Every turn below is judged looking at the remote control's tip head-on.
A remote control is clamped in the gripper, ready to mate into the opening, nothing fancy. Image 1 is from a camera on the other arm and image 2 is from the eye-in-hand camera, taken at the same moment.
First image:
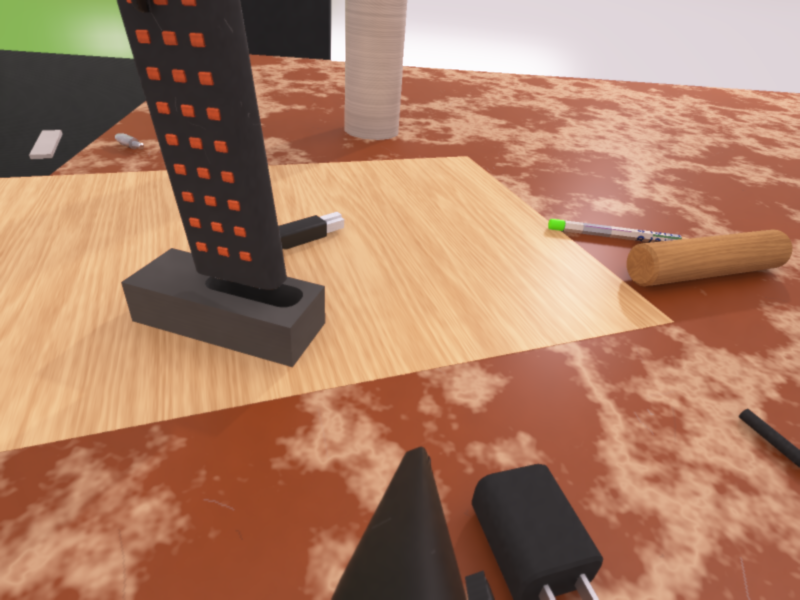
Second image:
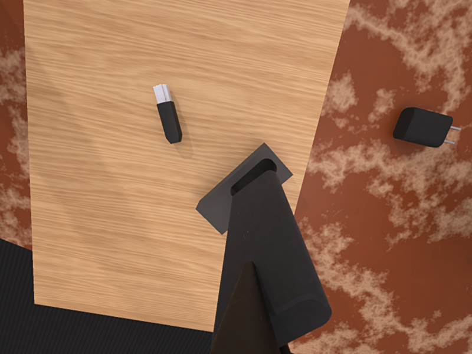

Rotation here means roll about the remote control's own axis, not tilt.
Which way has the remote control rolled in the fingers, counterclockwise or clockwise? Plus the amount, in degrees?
15° clockwise

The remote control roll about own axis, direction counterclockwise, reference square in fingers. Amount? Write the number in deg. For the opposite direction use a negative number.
-15
